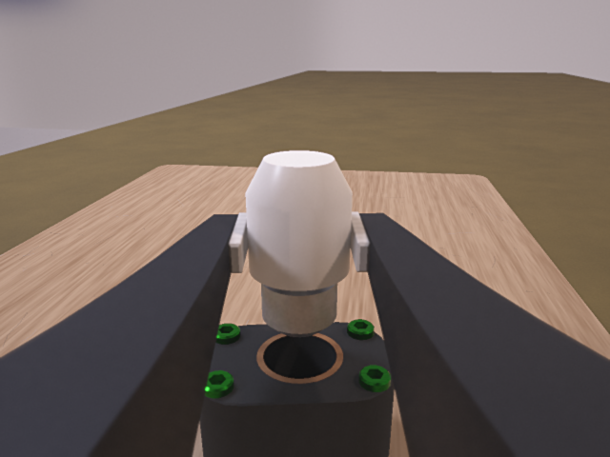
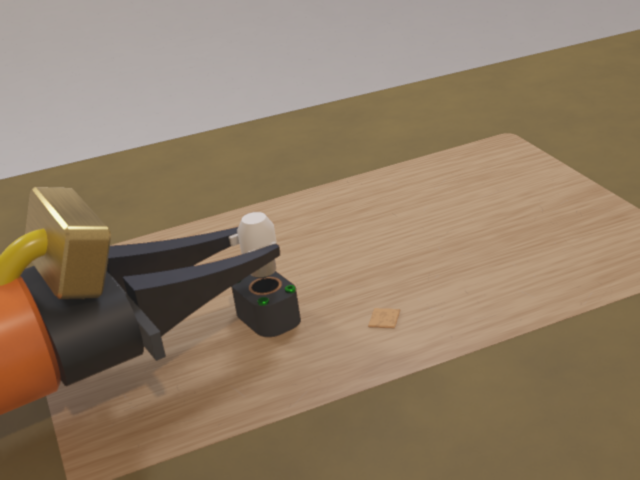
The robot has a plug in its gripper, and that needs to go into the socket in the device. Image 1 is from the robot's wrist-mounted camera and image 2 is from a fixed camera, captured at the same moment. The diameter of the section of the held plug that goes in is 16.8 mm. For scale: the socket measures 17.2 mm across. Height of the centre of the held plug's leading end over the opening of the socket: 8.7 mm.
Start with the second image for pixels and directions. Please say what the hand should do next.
It's lined up and straight, so slide it straight in.
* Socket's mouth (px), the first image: (300, 355)
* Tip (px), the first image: (299, 322)
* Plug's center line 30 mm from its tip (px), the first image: (299, 195)
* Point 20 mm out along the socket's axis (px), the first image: (299, 278)
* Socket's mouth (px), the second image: (265, 285)
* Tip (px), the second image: (263, 273)
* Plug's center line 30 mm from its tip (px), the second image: (255, 229)
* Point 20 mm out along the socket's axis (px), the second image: (260, 257)
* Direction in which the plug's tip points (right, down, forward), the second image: [0.11, 0.87, 0.49]
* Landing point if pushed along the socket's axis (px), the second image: (265, 285)
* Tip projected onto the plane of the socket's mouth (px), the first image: (299, 354)

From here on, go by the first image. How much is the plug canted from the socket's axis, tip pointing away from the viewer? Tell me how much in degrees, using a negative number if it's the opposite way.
+0.1

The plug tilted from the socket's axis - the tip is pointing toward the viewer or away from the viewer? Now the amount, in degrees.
Away, 0.1 degrees
